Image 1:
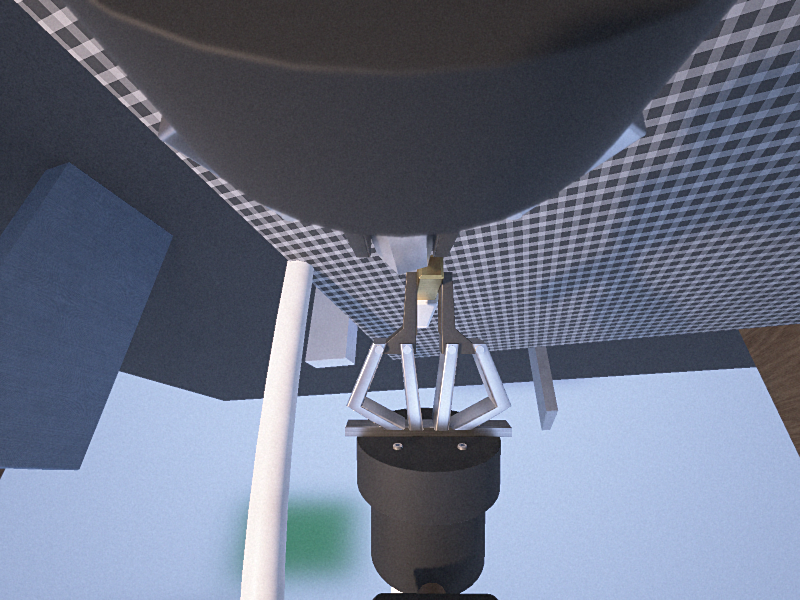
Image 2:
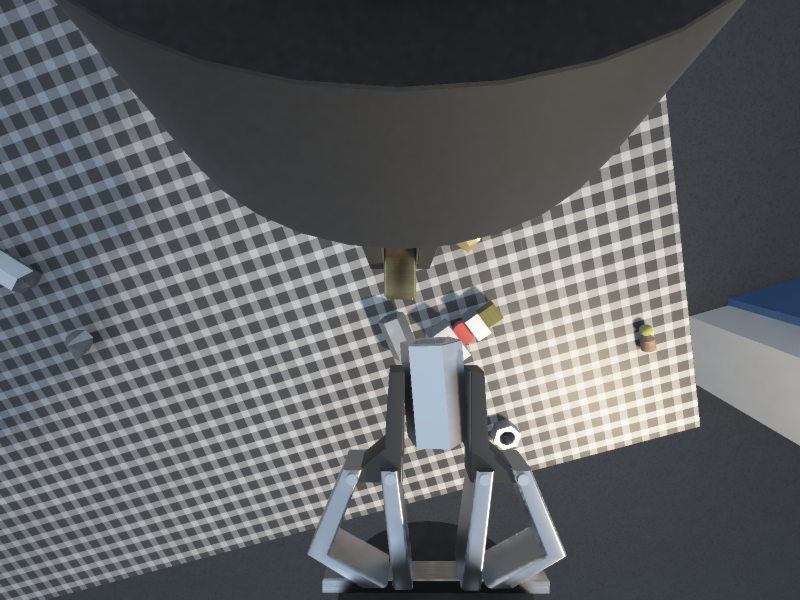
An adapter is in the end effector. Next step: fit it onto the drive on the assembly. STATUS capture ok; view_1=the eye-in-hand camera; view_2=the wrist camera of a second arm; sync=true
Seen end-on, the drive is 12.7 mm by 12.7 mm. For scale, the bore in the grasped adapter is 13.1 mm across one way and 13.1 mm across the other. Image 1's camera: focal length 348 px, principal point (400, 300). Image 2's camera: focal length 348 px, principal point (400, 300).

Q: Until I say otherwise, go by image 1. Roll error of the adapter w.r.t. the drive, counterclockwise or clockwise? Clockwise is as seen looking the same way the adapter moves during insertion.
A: Counterclockwise
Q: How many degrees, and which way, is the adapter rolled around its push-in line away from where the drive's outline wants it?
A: 15° counterclockwise.
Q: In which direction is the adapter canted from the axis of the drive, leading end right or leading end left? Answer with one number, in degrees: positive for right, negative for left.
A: 5
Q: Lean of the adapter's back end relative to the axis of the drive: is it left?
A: Yes
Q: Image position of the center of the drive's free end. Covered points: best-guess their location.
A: (431, 265)
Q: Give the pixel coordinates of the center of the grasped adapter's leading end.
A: (406, 247)
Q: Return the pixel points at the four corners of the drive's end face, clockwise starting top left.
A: (420, 255), (441, 255), (442, 275), (420, 275)
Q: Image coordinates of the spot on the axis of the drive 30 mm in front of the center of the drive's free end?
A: (437, 241)
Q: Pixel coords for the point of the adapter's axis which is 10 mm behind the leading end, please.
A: (404, 238)
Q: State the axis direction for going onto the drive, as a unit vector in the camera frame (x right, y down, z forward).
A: [0.01, 0.24, 0.97]
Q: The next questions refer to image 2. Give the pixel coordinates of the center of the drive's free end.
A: (399, 299)
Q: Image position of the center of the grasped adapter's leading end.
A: (430, 341)
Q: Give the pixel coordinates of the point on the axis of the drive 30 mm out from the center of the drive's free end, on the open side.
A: (399, 371)
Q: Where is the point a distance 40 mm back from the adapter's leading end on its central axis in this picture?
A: (437, 434)
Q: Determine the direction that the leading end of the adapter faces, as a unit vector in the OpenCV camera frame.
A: [-0.08, -1.00, -0.02]
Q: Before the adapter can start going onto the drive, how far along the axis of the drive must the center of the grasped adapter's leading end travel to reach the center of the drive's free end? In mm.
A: 17.7 mm
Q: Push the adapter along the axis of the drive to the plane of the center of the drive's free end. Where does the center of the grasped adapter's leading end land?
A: (430, 299)
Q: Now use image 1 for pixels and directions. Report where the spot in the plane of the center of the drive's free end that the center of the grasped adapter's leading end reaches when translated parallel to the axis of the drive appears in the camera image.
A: (405, 261)
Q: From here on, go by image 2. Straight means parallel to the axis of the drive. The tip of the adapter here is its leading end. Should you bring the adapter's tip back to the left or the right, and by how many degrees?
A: The right, 5°
